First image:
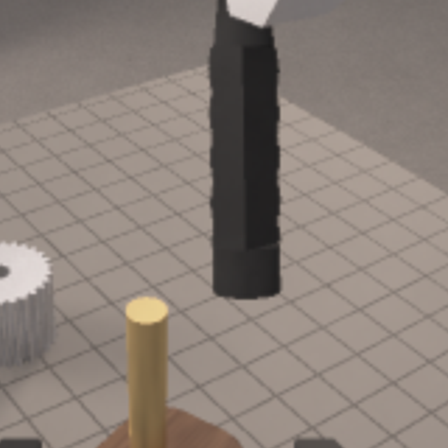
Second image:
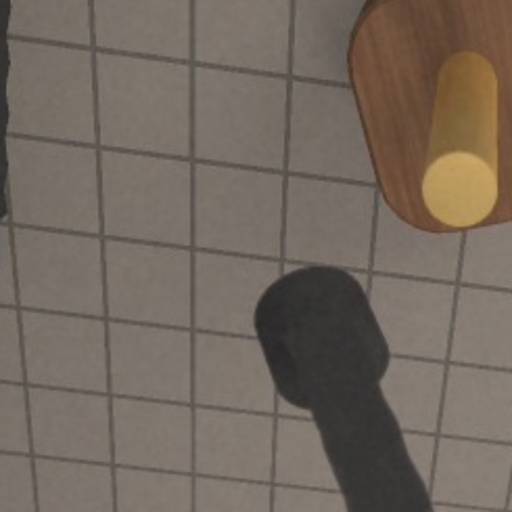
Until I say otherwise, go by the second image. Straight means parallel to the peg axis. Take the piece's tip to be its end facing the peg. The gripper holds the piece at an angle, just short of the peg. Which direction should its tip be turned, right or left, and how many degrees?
Right, 24 degrees
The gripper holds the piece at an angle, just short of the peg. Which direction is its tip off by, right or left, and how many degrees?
Left, 24 degrees
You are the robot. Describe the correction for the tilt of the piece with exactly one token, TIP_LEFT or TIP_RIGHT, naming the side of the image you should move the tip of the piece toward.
TIP_RIGHT
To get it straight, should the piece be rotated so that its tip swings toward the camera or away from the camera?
Away from the camera
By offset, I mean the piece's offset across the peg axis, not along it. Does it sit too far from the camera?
Yes.
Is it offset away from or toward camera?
Away
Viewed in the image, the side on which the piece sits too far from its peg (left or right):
Left
